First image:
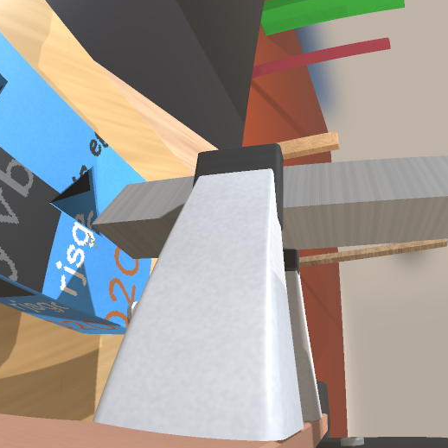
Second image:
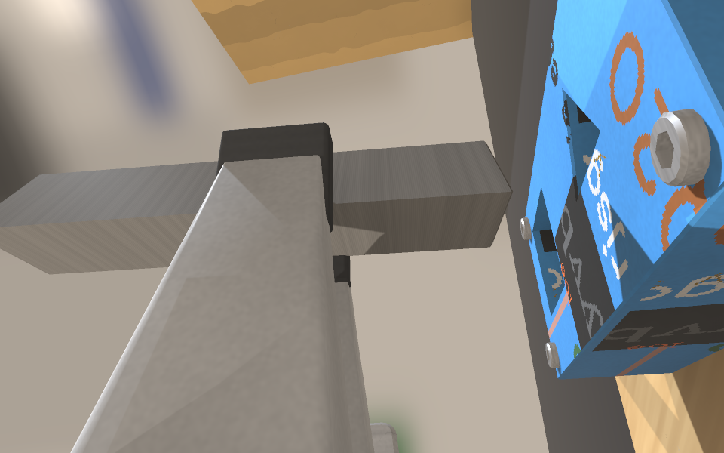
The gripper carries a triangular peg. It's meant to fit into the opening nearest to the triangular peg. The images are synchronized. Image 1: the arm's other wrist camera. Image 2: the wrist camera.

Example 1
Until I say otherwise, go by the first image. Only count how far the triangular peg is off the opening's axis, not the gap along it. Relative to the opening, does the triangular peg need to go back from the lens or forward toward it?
Back from the lens, 4.2 mm.

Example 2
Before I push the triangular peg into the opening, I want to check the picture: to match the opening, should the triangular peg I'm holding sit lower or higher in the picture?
higher

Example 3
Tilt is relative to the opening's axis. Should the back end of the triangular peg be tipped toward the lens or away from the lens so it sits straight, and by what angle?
Toward the lens, 7°

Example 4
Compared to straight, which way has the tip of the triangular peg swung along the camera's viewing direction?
Toward the camera

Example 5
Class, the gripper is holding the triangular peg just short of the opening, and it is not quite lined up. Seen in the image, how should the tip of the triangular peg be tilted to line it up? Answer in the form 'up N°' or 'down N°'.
down 6°
